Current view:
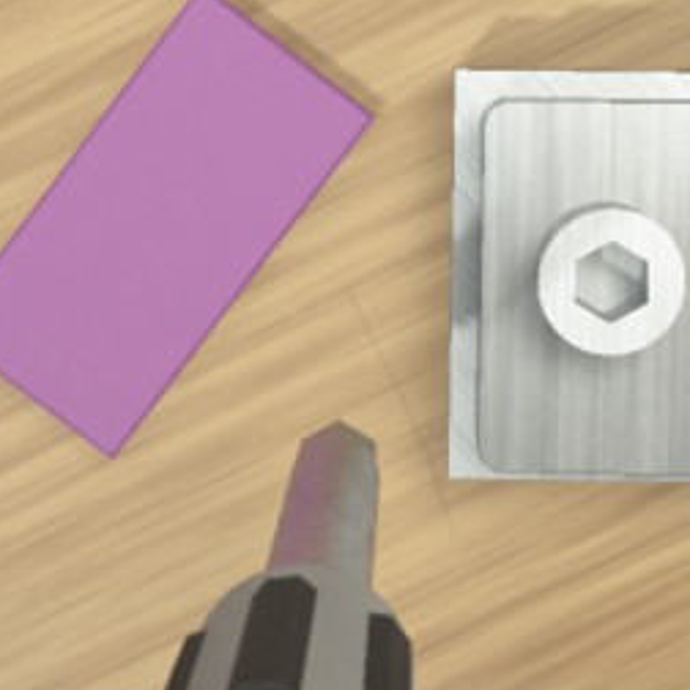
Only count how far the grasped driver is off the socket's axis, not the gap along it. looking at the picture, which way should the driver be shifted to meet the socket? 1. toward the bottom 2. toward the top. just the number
2

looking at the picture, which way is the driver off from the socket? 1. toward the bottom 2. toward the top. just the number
1

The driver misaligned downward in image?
Yes

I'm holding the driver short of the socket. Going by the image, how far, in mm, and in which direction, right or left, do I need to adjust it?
28.3 mm, right

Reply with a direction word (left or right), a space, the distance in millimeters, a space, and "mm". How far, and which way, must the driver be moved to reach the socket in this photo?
right 28.3 mm

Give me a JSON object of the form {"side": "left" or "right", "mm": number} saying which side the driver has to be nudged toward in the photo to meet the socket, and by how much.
{"side": "right", "mm": 28.3}
